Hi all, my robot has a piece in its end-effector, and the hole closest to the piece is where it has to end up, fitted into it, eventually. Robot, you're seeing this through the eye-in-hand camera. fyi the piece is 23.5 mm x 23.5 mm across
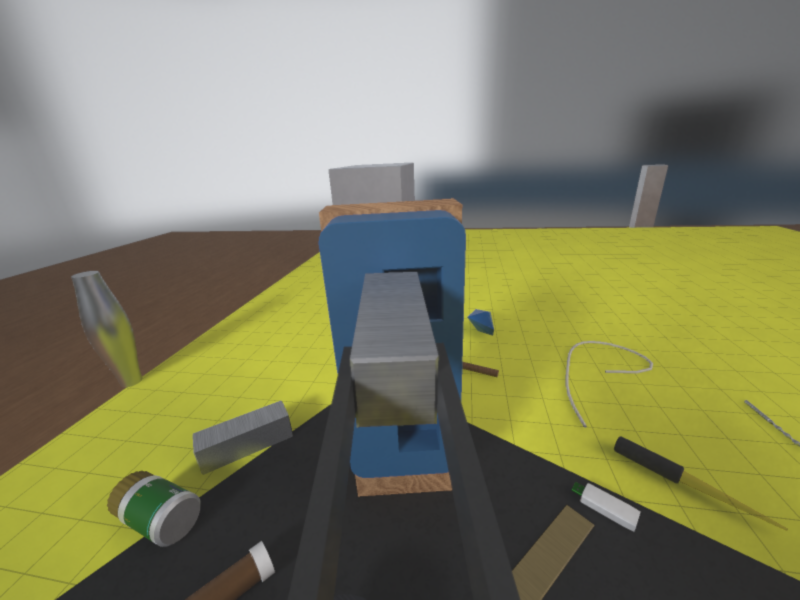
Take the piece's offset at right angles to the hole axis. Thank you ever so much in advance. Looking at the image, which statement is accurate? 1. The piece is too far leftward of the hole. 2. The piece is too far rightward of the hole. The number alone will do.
1

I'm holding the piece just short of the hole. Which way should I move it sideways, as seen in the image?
Right.

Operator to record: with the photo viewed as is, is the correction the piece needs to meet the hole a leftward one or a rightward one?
Rightward

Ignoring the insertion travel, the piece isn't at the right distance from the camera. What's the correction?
Move it farther from the camera.

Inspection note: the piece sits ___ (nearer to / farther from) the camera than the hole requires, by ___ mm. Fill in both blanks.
Nearer to, 2 mm
